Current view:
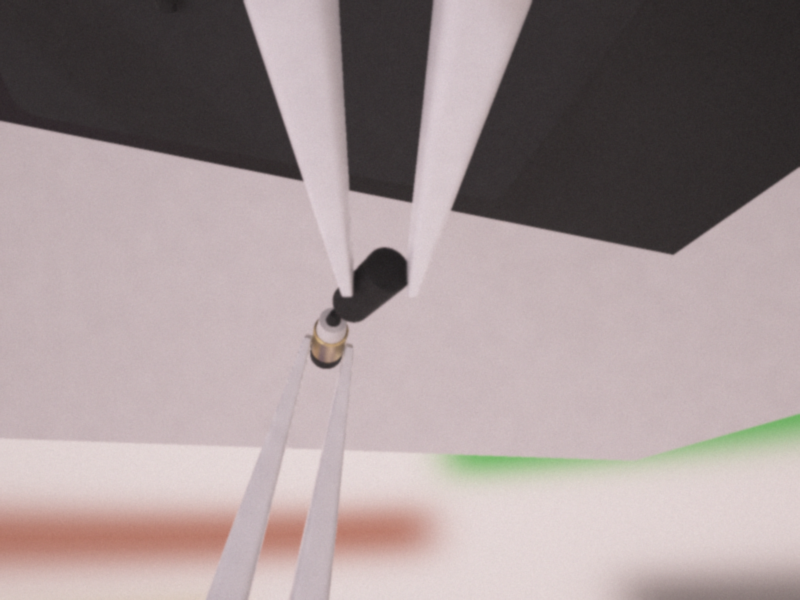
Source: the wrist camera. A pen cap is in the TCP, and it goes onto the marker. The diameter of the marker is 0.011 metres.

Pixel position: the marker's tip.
(334, 313)
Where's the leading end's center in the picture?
(351, 303)
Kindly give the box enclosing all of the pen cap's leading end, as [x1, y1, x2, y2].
[332, 283, 370, 323]
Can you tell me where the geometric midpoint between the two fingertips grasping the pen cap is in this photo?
(379, 281)
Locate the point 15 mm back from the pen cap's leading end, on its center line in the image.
(368, 287)
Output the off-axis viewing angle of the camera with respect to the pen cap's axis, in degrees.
28
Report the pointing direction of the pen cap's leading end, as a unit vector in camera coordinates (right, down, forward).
[-0.43, 0.34, 0.84]
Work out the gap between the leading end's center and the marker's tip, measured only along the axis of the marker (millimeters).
9.3
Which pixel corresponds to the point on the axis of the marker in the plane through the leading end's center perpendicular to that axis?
(337, 301)
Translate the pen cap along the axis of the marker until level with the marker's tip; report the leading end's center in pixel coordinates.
(348, 314)
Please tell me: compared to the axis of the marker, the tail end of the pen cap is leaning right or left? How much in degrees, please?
15° right
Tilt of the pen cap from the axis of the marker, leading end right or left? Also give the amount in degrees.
15° left
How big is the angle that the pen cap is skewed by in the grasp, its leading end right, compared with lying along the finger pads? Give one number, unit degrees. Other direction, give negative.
-23
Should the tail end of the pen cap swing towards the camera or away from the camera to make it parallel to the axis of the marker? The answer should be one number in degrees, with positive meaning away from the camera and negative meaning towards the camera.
3
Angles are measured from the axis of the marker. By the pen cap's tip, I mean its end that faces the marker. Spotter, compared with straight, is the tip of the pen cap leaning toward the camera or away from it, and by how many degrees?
Away from the camera, 3°
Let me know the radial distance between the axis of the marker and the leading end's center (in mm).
4.8
